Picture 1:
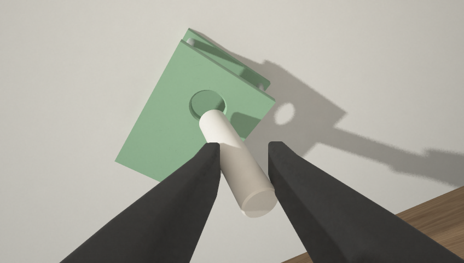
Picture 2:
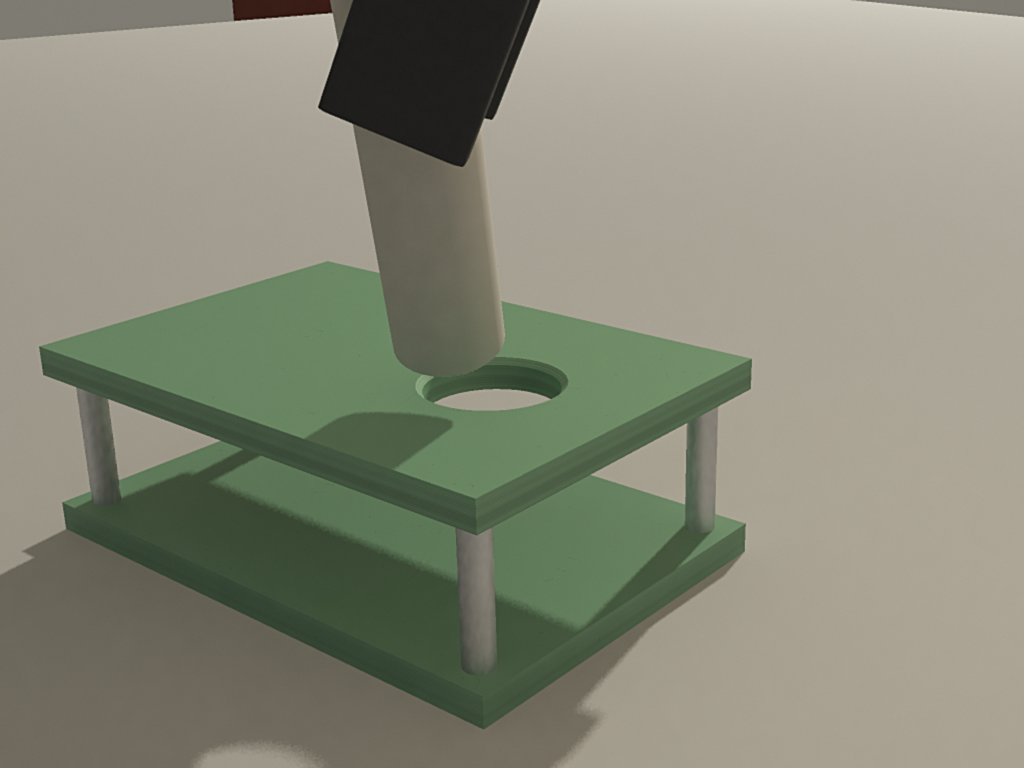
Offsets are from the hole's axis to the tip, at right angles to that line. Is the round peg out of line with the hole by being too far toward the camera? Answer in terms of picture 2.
Yes
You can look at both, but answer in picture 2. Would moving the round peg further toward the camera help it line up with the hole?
No
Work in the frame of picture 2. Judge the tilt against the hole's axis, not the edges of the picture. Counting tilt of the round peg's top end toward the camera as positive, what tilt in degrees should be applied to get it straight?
-20.2°
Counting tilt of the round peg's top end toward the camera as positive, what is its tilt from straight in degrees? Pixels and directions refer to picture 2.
20.2°
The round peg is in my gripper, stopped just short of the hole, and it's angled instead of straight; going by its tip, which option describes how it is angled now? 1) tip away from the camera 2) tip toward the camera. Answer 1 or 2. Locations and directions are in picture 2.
1
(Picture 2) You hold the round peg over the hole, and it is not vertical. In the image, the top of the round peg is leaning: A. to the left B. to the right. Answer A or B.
A
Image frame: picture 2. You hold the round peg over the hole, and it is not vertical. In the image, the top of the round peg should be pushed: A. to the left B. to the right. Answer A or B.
B
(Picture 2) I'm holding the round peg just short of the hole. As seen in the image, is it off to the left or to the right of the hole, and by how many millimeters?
To the left, 6.2 mm
